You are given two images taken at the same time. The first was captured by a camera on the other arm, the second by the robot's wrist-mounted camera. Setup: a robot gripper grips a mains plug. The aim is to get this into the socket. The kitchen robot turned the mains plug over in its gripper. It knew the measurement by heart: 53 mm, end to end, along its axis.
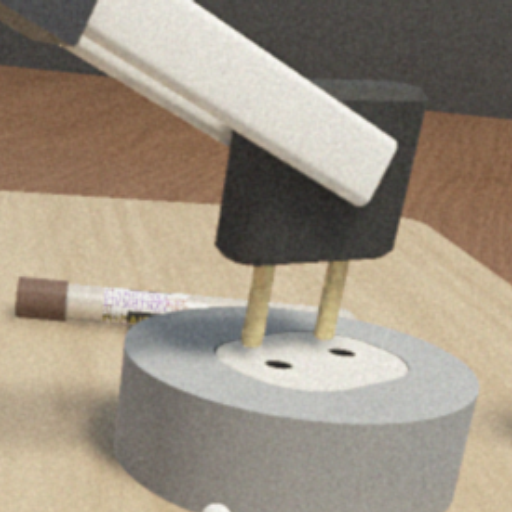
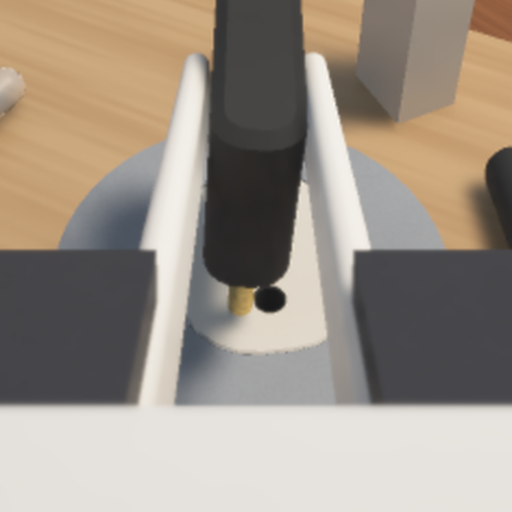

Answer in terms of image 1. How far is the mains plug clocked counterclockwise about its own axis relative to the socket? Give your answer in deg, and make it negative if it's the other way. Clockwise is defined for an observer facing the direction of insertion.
-8
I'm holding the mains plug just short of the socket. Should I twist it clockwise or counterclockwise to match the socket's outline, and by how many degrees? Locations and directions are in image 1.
Counterclockwise, 8 degrees.
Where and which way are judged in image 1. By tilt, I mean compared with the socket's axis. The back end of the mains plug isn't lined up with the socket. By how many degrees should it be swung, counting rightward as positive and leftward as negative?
-2°
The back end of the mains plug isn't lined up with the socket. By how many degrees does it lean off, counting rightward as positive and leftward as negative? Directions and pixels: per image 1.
+2°
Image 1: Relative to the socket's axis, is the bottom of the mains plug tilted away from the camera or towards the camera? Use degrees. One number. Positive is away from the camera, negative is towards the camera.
2
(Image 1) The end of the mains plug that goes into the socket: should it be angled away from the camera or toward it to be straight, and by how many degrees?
Toward the camera, 2°
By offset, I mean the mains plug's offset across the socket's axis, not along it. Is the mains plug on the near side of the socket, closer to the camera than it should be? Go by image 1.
No
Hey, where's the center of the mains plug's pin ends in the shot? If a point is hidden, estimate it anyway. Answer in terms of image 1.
(287, 341)
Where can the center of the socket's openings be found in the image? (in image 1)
(311, 358)
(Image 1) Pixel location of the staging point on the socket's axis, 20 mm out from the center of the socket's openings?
(326, 266)
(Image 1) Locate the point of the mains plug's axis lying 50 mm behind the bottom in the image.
(334, 99)
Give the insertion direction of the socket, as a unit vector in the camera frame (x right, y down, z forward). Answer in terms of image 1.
[-0.06, 0.92, 0.40]
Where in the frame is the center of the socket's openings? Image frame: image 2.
(262, 255)
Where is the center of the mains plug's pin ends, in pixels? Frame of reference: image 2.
(240, 262)
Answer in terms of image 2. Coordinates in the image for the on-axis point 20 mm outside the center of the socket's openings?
(265, 183)
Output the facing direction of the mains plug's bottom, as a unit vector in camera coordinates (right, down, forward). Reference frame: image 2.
[-0.06, 0.79, 0.61]
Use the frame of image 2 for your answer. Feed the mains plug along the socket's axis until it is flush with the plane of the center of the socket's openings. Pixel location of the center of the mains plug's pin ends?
(240, 271)
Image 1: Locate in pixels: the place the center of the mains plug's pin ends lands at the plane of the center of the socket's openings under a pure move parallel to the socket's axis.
(285, 353)
